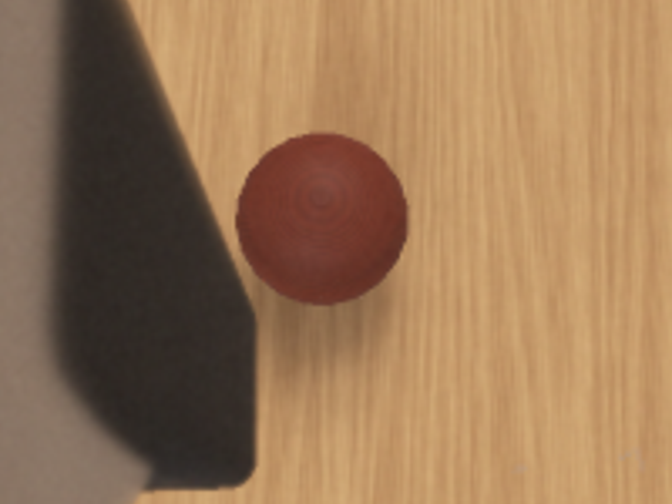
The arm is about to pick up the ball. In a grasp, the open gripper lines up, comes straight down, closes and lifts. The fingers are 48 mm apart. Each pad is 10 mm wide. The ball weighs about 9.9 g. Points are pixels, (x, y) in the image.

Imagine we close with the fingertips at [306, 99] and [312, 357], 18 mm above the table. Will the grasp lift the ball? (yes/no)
yes
